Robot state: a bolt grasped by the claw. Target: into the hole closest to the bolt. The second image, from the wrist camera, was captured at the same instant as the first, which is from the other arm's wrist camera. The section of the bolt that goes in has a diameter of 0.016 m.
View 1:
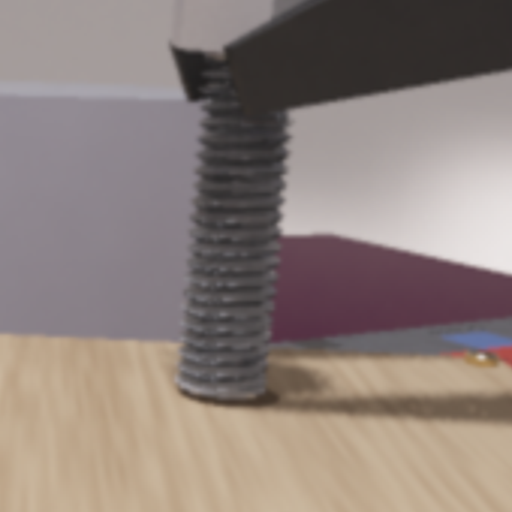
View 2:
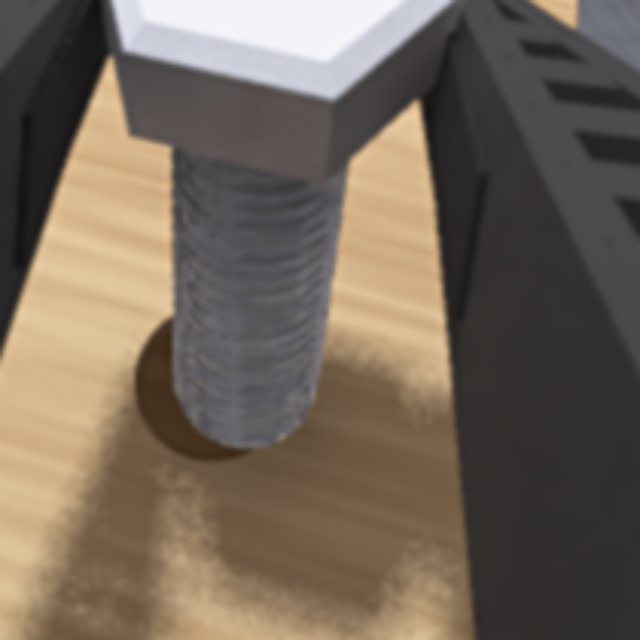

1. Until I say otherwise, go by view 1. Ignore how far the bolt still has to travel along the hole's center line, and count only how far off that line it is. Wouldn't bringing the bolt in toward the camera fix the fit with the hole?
Yes

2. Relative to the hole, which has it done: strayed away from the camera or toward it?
away

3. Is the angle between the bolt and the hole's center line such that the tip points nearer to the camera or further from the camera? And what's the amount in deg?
Further, 2°

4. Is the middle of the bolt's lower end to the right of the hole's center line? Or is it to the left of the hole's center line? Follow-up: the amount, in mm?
Left, 1.6 mm
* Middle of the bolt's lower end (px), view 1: (220, 386)
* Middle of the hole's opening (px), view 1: (228, 394)
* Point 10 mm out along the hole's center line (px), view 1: (234, 336)
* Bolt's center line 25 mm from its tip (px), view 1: (234, 242)
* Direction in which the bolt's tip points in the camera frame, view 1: [-0.06, 0.95, 0.29]
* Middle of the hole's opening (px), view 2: (213, 378)
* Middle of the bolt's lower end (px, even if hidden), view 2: (246, 376)
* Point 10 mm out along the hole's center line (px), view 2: (217, 331)
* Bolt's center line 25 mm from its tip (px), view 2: (254, 249)
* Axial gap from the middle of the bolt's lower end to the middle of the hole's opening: 0.4 mm
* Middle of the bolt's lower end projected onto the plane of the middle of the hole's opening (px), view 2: (246, 378)
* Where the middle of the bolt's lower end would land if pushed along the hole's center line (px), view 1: (220, 388)

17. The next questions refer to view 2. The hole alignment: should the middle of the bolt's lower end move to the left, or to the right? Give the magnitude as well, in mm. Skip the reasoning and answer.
Left, 3.6 mm

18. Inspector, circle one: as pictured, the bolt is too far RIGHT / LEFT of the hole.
Right
